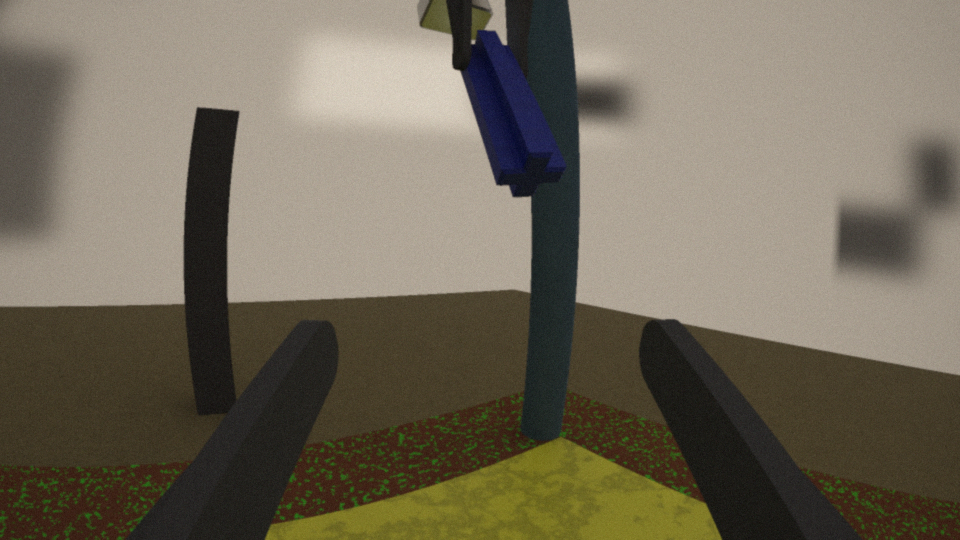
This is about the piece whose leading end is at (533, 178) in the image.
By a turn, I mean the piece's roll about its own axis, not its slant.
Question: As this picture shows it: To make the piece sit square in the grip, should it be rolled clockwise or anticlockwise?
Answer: Clockwise

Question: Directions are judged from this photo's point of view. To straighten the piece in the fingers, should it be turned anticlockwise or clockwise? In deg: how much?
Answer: Clockwise, 16°
